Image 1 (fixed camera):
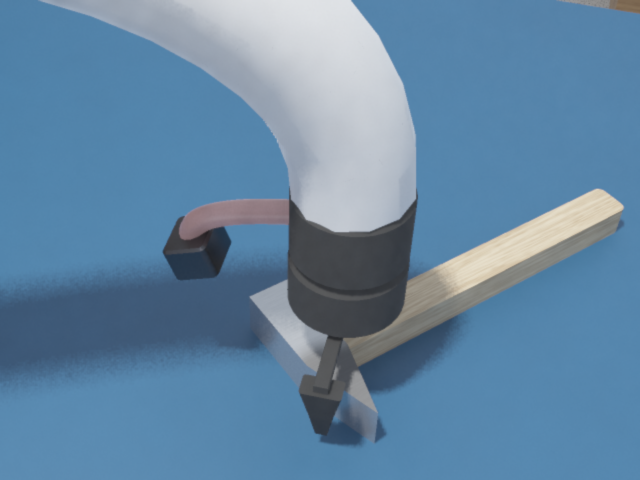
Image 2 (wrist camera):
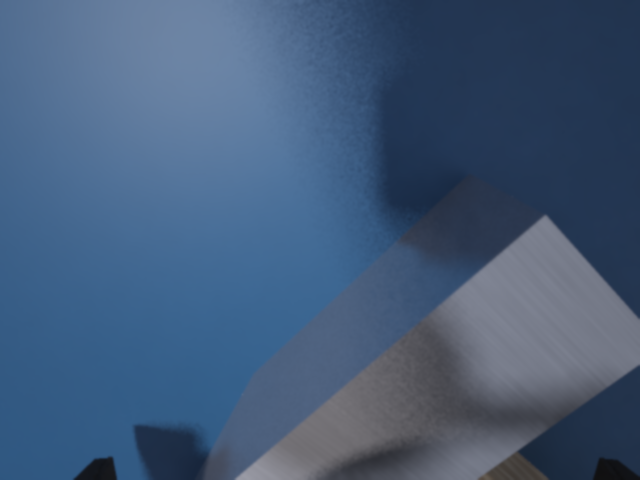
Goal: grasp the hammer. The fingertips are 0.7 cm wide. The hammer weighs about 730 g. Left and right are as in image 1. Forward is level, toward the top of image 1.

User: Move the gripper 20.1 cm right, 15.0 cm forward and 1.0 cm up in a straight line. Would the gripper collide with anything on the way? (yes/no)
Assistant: yes
